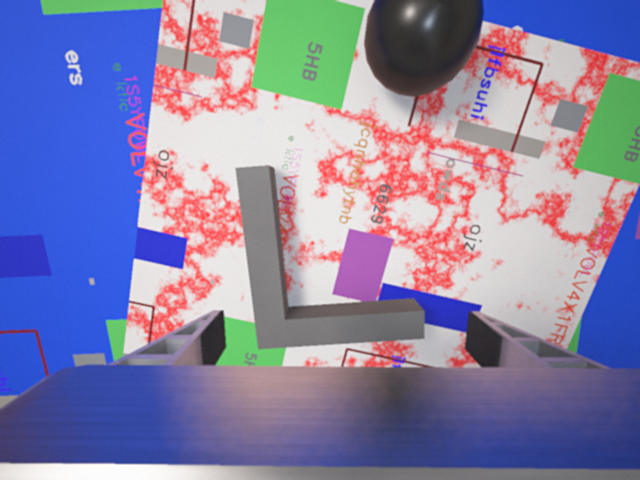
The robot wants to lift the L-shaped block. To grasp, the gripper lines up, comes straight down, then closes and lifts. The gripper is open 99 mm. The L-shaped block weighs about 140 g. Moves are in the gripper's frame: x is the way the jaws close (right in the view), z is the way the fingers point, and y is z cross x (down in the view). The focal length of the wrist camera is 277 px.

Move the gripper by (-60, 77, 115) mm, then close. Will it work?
No

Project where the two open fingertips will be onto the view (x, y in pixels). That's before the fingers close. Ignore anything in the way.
(206, 343) and (320, 344)
